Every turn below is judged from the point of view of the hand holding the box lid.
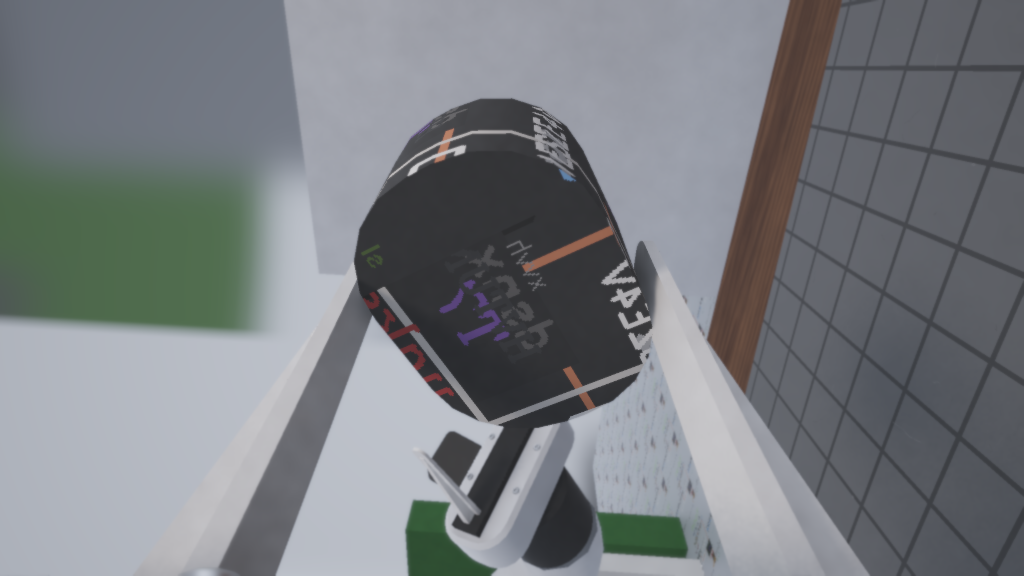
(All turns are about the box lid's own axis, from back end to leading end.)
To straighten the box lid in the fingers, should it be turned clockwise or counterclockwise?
Clockwise
